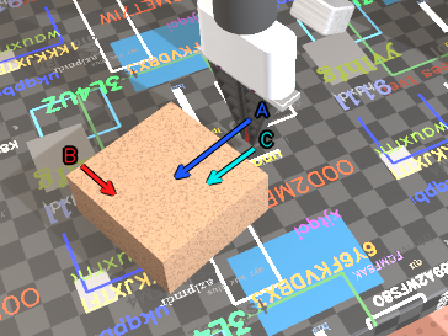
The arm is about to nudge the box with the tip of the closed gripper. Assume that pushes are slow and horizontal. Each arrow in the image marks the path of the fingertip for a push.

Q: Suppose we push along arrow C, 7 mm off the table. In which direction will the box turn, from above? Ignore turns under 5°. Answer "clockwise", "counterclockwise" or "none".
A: none
